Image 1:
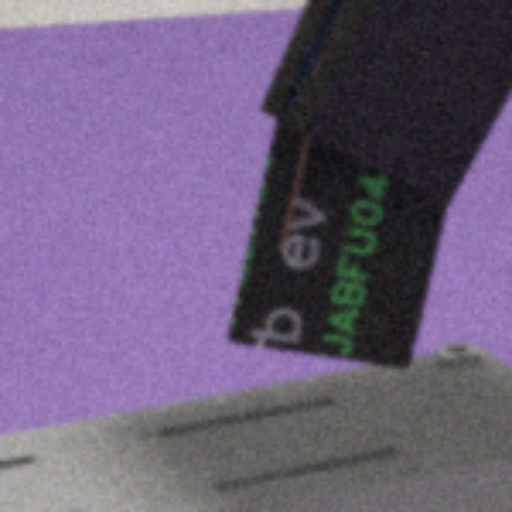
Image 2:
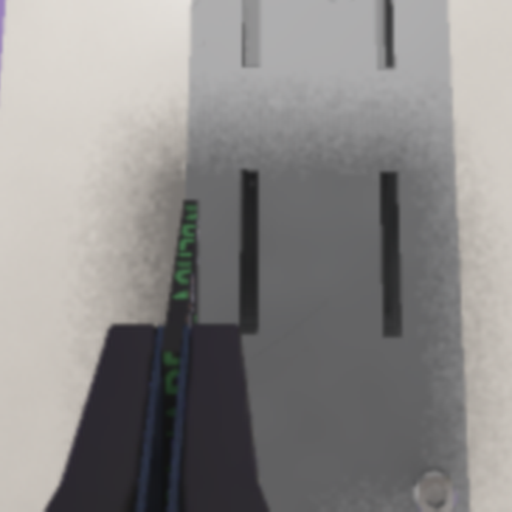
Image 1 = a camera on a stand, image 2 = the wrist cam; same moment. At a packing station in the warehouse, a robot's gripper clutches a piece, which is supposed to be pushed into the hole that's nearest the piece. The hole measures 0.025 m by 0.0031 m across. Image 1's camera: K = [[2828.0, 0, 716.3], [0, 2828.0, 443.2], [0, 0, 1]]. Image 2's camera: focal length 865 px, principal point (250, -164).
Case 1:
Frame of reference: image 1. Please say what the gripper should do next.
Swing the piece's back end 17° to the left and 8° toward the viewer, pivoting on its leading end. Move the piece 0.27 cm to the left and 0.74 cm away from the viewer. Then guide it straight in.
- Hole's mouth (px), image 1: (307, 469)
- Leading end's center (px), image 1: (319, 355)
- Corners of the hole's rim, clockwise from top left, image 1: (210, 484), (393, 447), (402, 454), (218, 492)
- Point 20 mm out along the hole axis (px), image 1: (294, 321)
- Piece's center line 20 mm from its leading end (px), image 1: (355, 199)
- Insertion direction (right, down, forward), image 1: [0.03, 0.94, 0.35]
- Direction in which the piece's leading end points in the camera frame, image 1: [-0.25, 0.95, 0.17]
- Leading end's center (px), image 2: (191, 278)
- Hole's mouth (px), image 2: (249, 250)
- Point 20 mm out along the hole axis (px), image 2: (246, 282)
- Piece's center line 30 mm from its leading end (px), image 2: (173, 441)
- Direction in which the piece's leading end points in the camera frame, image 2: [0.00, -0.09, 1.00]
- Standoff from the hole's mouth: 1.77 cm
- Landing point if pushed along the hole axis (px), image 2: (201, 250)
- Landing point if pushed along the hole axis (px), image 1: (330, 488)
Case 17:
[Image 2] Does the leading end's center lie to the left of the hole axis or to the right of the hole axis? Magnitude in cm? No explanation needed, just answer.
Left, 0.79 cm
